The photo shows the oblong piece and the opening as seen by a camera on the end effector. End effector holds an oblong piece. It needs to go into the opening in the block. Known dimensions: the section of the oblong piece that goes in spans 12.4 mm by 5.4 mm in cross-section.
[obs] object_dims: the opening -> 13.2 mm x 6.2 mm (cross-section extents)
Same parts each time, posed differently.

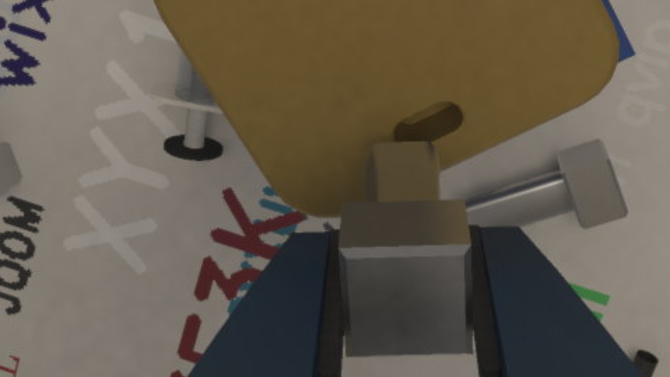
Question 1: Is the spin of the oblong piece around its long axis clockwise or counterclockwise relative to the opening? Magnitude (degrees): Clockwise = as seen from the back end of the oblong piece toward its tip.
Clockwise, 26°

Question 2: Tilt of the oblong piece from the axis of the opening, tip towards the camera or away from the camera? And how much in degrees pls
0°
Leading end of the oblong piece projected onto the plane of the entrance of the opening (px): (401, 137)

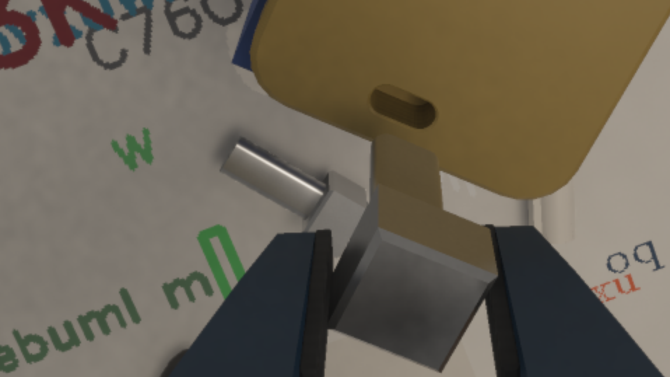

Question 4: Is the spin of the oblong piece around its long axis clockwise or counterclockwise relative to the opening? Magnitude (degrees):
0°

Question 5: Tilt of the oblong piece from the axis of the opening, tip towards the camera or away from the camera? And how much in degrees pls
0°
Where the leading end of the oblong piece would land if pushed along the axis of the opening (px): (403, 108)

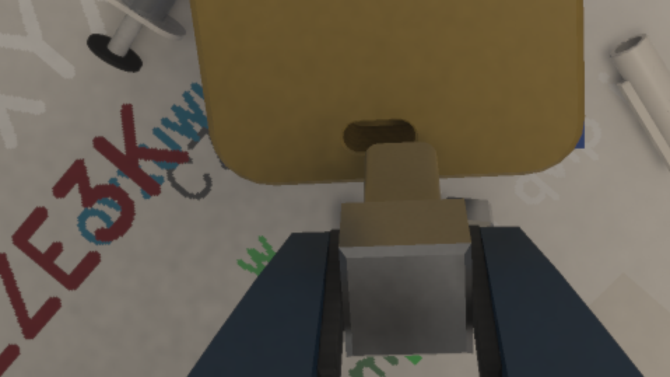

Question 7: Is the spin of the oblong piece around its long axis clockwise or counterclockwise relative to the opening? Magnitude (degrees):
Clockwise, 2°

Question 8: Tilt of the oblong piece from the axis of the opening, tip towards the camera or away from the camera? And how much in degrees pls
0°
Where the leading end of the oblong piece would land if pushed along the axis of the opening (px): (401, 135)

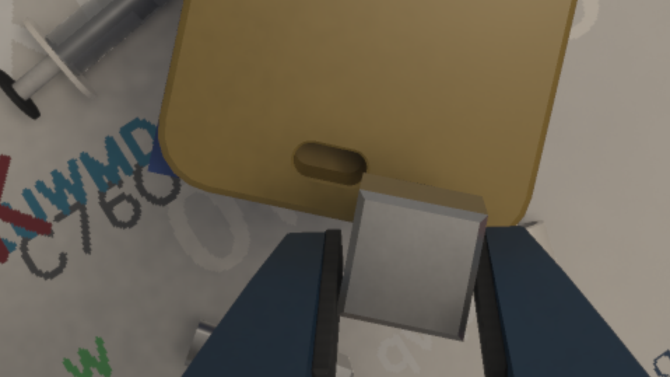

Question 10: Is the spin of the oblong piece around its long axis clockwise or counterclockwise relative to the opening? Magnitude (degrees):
Counterclockwise, 2°

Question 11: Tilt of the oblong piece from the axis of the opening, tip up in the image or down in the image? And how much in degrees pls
Down, 1°
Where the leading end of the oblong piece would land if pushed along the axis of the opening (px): (409, 192)

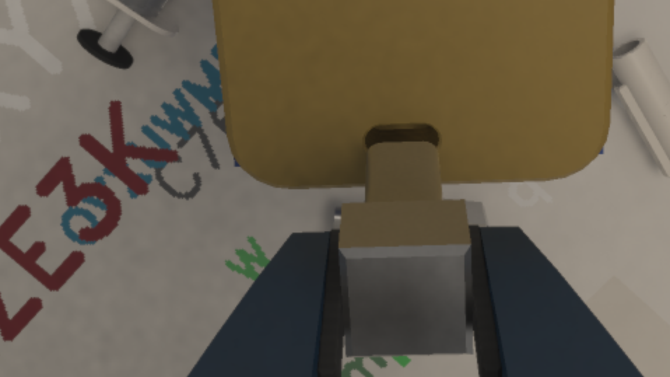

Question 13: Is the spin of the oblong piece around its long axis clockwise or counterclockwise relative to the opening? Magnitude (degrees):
0°

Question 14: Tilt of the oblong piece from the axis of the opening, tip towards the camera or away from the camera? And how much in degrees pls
0°
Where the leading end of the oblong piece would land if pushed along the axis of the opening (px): (401, 141)

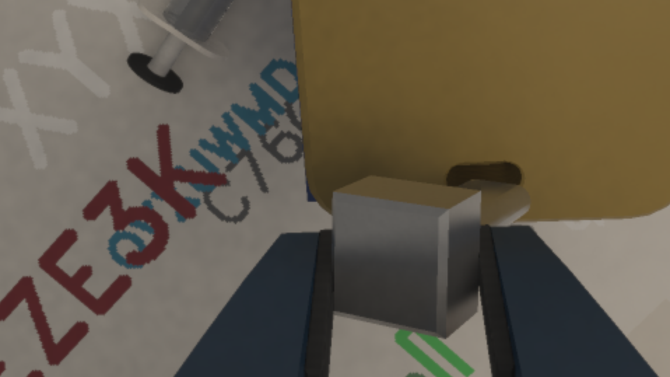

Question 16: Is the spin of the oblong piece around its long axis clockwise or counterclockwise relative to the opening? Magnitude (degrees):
0°

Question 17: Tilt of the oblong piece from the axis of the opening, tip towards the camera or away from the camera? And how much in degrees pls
Away, 21°
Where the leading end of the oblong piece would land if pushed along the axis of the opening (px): (492, 183)
